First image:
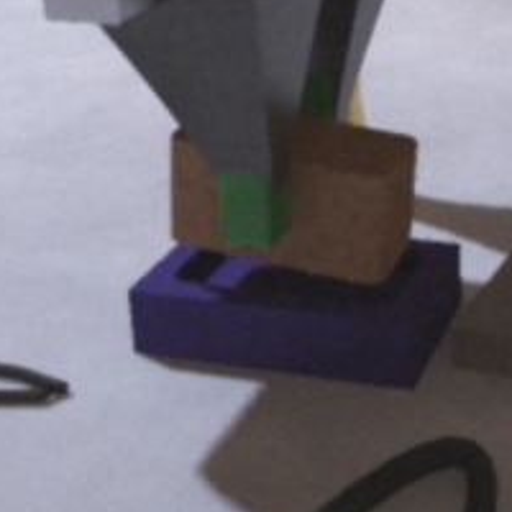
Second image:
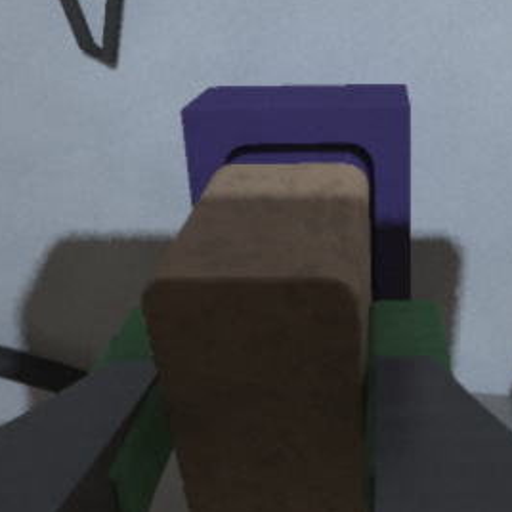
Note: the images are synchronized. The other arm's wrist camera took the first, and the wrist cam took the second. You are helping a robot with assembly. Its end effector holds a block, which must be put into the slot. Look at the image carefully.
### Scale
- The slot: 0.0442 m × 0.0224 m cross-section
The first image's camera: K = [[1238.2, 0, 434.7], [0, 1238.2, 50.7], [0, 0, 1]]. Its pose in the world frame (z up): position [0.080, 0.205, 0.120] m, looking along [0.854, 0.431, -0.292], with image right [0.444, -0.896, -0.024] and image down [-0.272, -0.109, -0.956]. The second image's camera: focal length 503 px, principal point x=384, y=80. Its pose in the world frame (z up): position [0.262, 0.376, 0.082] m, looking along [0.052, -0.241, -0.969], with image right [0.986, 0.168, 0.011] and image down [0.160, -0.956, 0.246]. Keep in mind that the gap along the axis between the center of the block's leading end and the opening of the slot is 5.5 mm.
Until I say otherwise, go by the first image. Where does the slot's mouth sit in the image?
x=299, y=265

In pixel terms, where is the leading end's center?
x=291, y=238

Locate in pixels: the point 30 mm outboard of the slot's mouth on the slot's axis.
x=290, y=117

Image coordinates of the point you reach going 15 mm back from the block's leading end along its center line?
x=294, y=167

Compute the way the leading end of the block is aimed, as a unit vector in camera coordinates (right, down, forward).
[-0.08, 0.94, 0.34]

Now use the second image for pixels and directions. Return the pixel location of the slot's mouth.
x=305, y=275

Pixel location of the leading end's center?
x=300, y=291

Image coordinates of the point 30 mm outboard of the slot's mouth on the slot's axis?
x=263, y=463

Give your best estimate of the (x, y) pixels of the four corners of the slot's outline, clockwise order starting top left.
x=221, y=144, x=374, y=141, x=378, y=389, x=245, y=391

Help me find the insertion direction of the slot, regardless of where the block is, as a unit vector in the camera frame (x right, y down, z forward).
[-0.01, -0.25, 0.97]

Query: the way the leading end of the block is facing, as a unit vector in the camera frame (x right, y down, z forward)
[0.01, -0.35, 0.94]

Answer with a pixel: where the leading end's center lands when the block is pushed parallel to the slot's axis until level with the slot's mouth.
x=305, y=268

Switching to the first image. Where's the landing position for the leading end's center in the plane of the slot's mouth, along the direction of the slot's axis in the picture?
x=293, y=265

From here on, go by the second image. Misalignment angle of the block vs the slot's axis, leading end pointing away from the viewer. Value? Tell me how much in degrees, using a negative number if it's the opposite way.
-6

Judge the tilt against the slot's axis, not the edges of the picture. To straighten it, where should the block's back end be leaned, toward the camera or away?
It should be leaned toward the camera.

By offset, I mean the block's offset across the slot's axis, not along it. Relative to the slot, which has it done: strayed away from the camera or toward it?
toward

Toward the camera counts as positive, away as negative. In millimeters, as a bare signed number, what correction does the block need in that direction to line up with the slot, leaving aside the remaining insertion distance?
-1.2
